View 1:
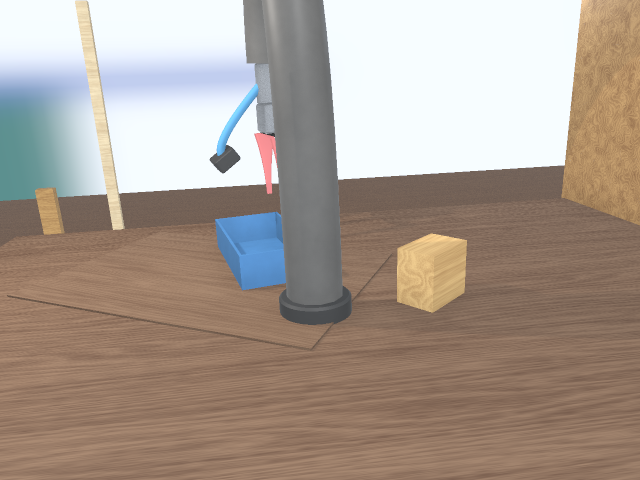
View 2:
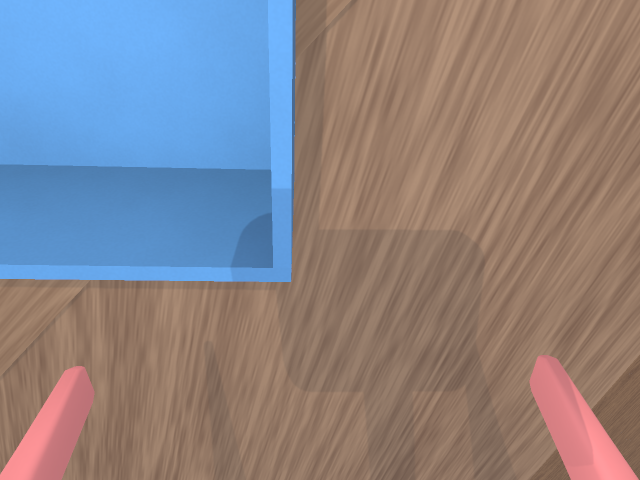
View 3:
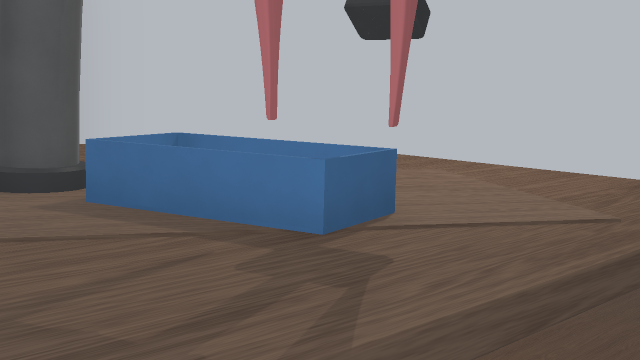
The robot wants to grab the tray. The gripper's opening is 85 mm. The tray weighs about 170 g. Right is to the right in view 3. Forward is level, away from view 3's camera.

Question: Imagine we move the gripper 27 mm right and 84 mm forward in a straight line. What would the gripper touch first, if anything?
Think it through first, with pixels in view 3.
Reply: Path of the gripper's tip: (330, 123) to (365, 117)
Height above the table: 74 mm to 74 mm
Nothing is in the way.
Answer: Nothing
